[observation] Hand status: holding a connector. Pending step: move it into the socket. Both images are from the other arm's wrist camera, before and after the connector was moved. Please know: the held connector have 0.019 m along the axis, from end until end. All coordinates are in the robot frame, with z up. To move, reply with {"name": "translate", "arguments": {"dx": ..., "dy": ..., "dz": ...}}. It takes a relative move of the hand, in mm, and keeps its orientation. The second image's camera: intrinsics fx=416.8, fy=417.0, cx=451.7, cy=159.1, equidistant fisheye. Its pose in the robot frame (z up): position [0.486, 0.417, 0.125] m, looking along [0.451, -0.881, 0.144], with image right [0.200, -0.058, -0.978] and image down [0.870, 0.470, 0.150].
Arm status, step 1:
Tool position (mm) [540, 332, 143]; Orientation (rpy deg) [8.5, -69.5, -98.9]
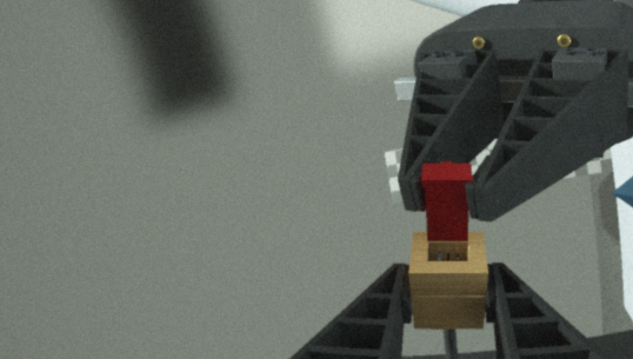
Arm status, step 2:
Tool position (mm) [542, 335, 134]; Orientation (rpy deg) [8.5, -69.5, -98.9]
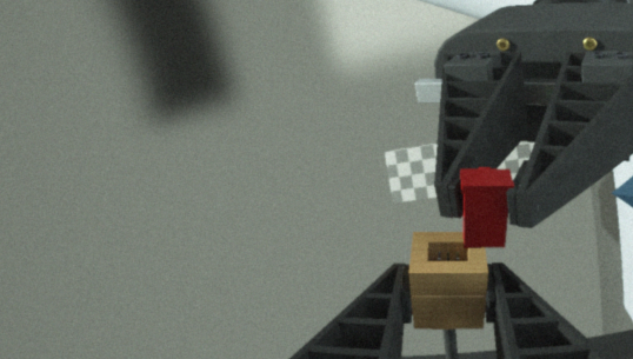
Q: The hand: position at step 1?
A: [540, 332, 143]
